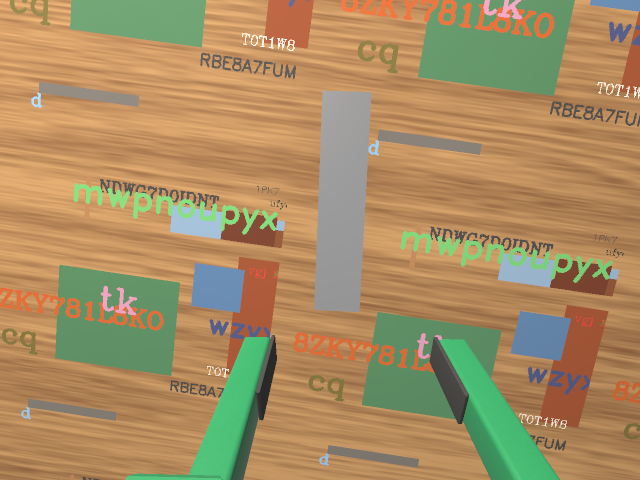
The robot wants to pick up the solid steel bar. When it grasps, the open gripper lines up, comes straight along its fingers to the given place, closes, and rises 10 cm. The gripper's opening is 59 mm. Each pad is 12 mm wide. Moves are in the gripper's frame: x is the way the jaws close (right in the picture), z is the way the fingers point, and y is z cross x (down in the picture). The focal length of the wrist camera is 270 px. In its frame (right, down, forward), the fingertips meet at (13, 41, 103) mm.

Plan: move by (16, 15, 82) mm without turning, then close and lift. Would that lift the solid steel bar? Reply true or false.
false

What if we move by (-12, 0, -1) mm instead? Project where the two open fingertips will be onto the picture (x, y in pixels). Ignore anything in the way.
(245, 348) and (401, 350)

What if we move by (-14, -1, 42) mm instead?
(263, 288) and (374, 289)

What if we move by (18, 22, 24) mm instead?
(323, 348) and (444, 349)

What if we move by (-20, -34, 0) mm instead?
(211, 267) and (384, 267)
